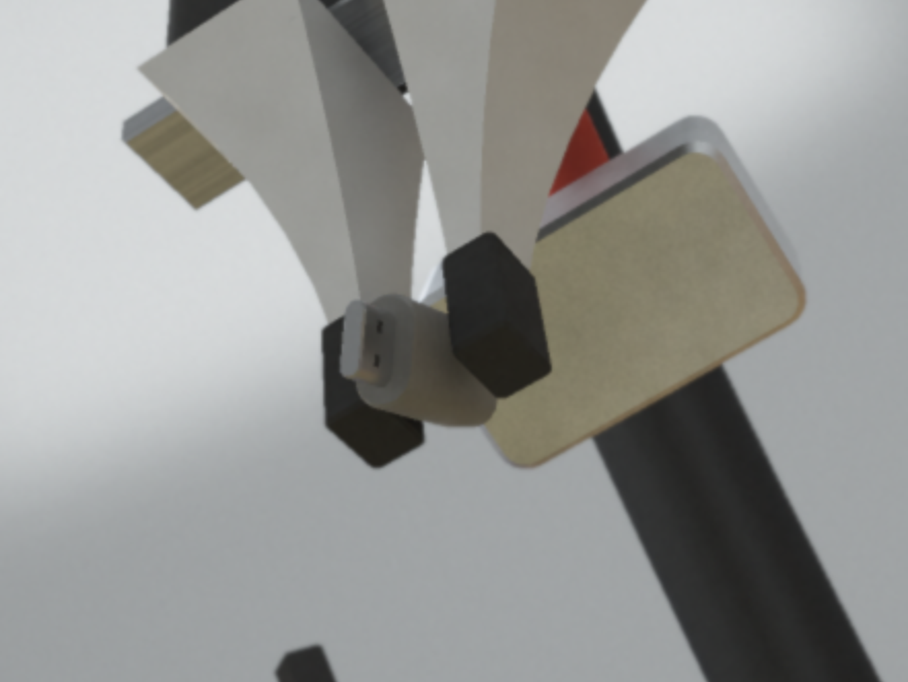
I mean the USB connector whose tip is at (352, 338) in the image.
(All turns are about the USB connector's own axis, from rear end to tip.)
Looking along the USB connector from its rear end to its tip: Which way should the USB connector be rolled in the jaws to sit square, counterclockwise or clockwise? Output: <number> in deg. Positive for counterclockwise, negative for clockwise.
-28
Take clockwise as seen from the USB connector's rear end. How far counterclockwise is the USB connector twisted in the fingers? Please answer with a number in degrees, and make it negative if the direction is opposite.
28
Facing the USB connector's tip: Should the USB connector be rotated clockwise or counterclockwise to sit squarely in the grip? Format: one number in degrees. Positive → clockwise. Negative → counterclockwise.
-28
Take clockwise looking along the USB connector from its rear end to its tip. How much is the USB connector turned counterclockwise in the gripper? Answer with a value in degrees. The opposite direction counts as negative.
28
